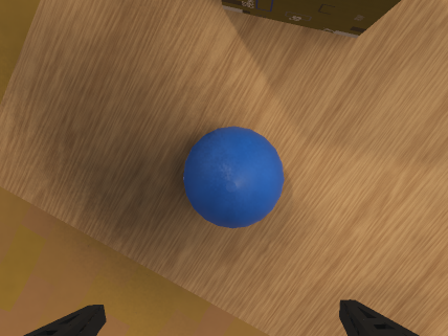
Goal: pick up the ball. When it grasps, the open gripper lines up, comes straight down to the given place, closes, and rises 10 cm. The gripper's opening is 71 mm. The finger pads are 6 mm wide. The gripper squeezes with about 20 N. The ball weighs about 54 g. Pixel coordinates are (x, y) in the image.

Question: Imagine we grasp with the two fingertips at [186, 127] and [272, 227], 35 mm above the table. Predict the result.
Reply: It's held firmly, and lifts cleanly.
